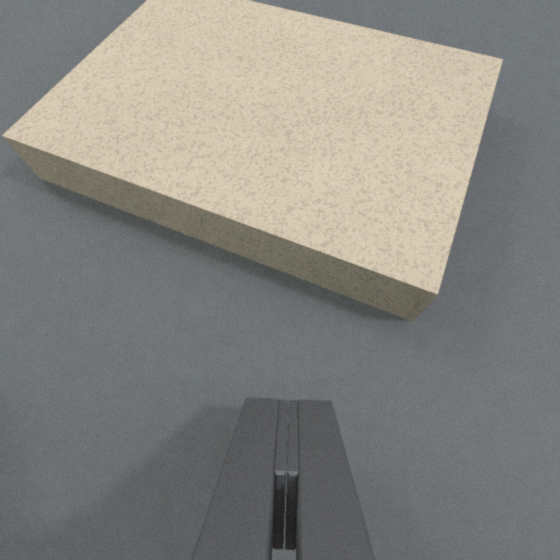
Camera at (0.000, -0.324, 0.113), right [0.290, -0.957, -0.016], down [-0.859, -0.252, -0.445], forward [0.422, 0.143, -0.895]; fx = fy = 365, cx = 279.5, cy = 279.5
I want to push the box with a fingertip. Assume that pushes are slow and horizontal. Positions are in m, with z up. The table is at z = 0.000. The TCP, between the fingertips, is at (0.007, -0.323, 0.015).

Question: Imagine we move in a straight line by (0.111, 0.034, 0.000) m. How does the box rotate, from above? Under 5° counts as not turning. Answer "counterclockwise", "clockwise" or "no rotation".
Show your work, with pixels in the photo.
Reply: The push goes from (287, 430) to (283, 109).
In the photo, it goes mostly up.
The center of mass is at (266, 119). Projected to the push's height, it's at (266, 111).
The push's line passes right of the center of mass.
Pushing up, right of the center of mass, turns it counterclockwise.
Answer: counterclockwise
